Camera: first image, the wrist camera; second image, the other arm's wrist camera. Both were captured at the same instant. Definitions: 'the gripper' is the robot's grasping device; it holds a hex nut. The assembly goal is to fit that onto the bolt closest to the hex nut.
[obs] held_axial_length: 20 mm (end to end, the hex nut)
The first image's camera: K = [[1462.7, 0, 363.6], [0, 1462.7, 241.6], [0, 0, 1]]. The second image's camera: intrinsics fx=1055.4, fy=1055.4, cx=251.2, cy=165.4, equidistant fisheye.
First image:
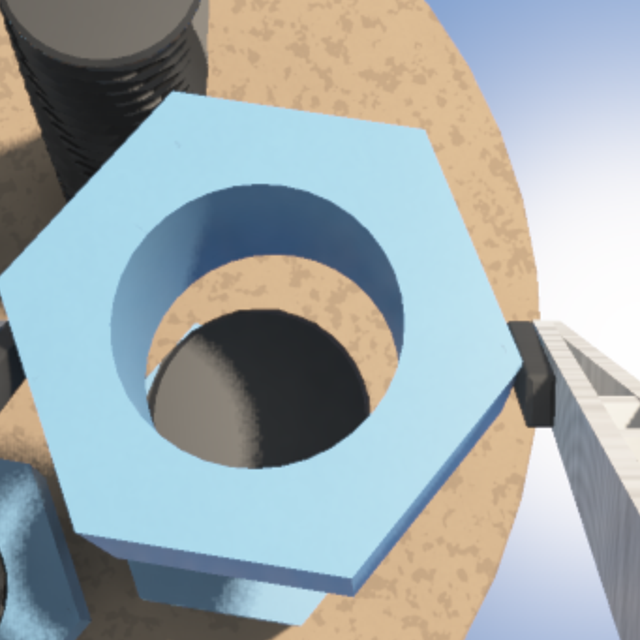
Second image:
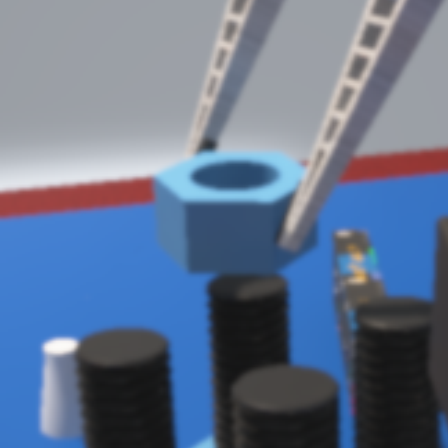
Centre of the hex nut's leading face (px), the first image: (272, 375)
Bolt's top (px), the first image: (260, 416)
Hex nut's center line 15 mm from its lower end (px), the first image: (261, 337)
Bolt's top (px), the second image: (247, 282)
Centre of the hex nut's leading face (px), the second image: (237, 245)
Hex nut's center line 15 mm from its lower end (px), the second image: (235, 194)
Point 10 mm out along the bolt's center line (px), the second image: (246, 247)
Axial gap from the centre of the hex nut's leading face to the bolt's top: 10.9 mm
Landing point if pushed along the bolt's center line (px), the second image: (238, 283)
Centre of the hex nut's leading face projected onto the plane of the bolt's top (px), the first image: (267, 393)
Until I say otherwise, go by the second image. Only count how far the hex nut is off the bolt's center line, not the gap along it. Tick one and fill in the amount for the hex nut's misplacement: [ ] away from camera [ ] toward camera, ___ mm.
Toward camera, 0.8 mm
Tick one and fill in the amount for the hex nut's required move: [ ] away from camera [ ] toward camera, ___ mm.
Away from camera, 0.8 mm
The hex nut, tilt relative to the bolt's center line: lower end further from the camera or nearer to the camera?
Further
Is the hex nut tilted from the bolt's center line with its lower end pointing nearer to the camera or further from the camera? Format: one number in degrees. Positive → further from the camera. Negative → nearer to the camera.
+7
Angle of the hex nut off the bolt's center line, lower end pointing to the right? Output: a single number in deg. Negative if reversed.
-1
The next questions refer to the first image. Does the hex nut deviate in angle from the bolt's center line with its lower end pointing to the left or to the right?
Right
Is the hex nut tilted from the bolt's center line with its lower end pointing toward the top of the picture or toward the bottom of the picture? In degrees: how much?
3° down
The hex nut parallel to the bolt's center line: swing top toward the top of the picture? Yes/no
No
